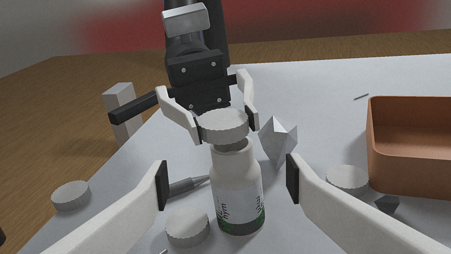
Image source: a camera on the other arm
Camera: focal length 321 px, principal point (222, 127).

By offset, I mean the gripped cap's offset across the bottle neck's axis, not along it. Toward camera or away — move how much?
2.8 mm away from the camera.
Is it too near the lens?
Yes
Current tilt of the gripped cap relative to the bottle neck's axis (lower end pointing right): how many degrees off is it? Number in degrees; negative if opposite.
-2
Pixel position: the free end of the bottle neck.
(230, 143)
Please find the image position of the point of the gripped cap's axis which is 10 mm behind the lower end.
(222, 121)
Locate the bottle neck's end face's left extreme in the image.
(210, 146)
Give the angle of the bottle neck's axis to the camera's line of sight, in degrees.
60°
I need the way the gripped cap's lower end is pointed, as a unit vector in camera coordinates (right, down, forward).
[0.09, 0.89, 0.45]
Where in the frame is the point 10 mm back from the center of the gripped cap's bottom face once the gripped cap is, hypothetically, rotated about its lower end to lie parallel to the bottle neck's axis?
(222, 122)
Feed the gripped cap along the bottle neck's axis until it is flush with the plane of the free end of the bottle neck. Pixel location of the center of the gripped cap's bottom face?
(225, 145)
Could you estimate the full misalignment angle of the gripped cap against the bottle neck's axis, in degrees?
2°
